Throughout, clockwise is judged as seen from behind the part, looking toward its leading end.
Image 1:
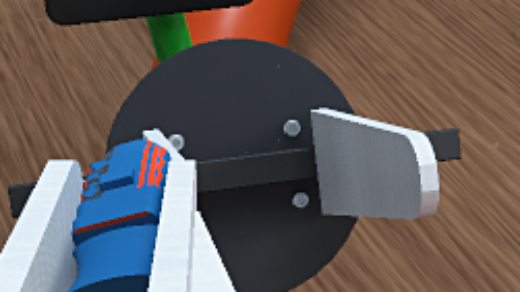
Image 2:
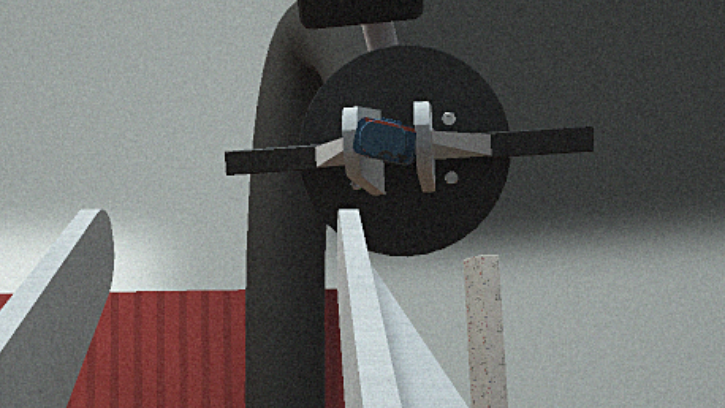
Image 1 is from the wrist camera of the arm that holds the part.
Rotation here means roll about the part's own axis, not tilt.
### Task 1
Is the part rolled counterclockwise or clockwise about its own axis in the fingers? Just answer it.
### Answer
counterclockwise

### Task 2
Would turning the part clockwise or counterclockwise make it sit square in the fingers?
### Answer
clockwise
